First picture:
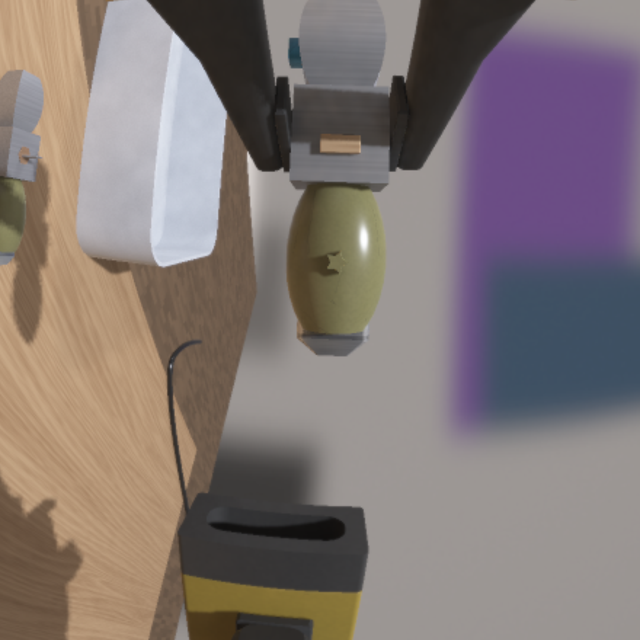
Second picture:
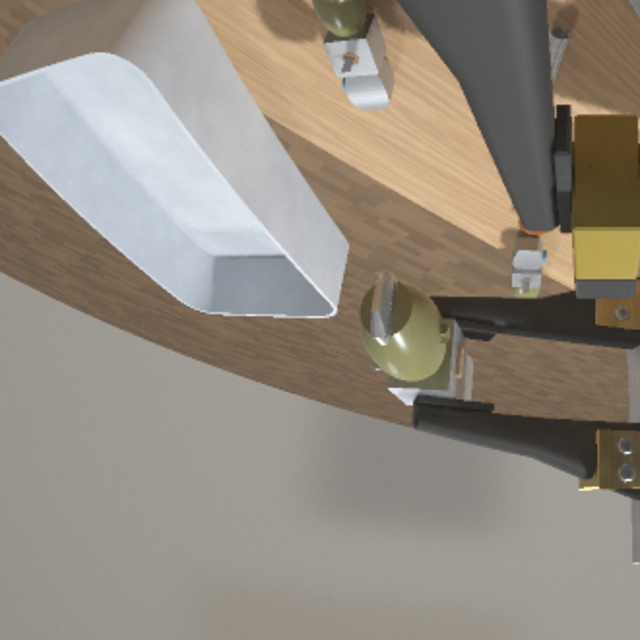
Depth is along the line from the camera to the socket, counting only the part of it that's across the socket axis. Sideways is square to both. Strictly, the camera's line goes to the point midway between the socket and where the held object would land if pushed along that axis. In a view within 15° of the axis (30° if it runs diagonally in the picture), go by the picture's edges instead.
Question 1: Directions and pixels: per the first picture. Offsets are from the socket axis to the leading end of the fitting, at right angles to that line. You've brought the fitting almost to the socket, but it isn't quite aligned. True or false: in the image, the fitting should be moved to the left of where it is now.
True

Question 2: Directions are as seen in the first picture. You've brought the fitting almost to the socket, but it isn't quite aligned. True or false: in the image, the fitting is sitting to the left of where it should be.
False

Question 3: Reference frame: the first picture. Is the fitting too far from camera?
Yes

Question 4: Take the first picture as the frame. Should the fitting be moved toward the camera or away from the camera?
toward the camera

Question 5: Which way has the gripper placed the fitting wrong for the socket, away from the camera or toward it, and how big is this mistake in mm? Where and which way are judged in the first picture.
Away from the camera, 47 mm.
